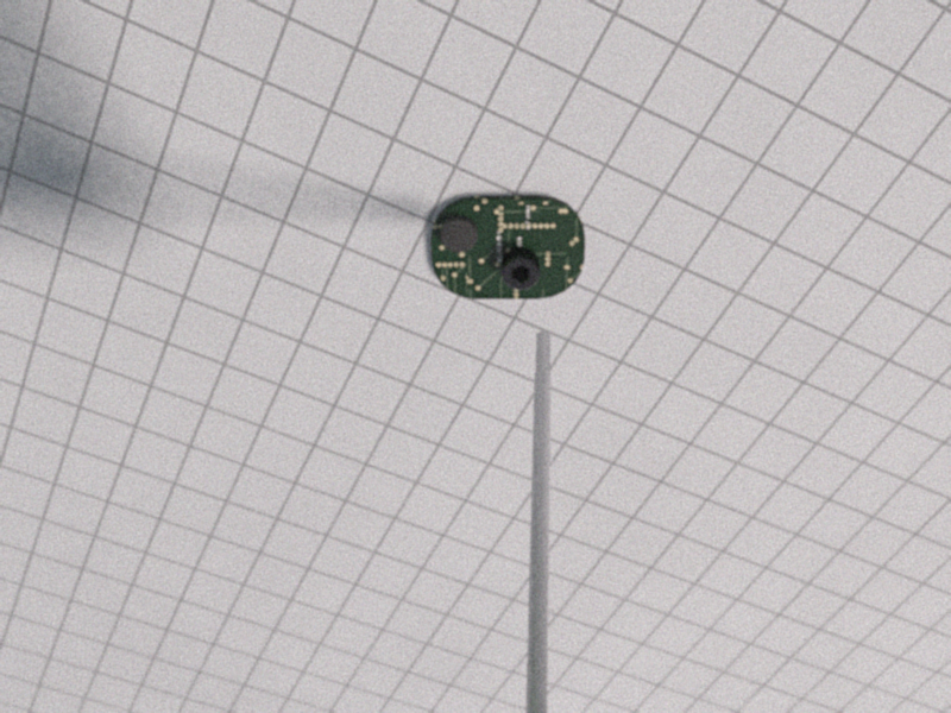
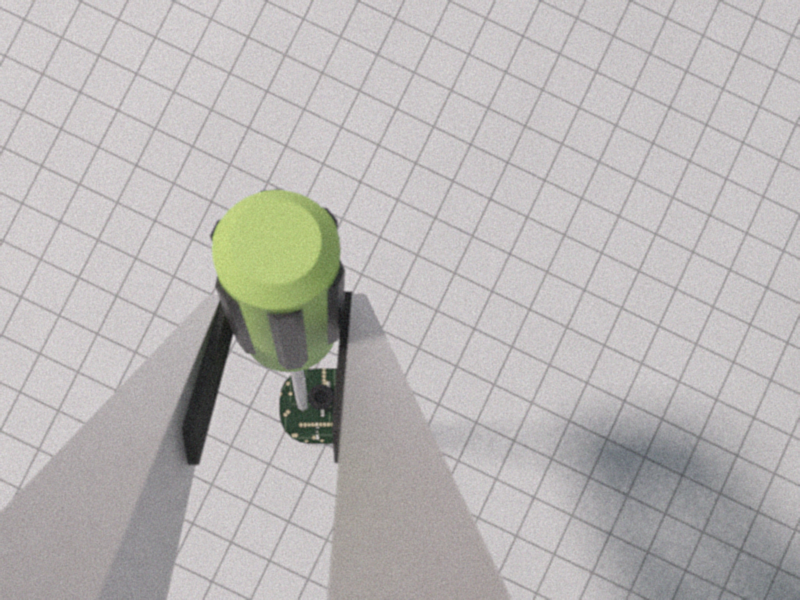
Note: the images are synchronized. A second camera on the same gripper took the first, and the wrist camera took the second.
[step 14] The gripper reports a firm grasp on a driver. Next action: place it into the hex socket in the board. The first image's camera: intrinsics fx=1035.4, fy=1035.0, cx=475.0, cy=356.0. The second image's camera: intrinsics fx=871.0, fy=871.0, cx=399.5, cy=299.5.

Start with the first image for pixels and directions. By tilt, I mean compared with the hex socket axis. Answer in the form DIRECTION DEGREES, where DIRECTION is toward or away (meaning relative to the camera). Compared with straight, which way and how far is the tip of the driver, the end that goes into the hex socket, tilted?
toward 14
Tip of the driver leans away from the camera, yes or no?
No
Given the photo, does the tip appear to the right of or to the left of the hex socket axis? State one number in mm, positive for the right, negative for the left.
3.8
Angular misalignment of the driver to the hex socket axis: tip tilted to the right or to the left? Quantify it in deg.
Right, 4 degrees
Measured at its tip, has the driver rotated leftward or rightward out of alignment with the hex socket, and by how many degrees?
Rightward, 4°
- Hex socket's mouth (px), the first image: (521, 274)
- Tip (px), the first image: (543, 335)
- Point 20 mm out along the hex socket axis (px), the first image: (523, 324)
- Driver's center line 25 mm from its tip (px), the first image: (541, 438)
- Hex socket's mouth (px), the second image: (320, 397)
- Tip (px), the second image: (302, 405)
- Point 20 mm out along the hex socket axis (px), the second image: (316, 400)
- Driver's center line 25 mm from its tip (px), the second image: (300, 387)
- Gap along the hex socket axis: 25.4 mm
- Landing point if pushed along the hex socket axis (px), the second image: (309, 400)
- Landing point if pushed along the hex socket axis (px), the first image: (538, 270)
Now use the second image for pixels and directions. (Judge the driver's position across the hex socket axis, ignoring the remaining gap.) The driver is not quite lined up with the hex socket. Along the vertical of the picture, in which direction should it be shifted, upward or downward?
Upward
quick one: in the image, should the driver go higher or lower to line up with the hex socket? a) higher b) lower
a
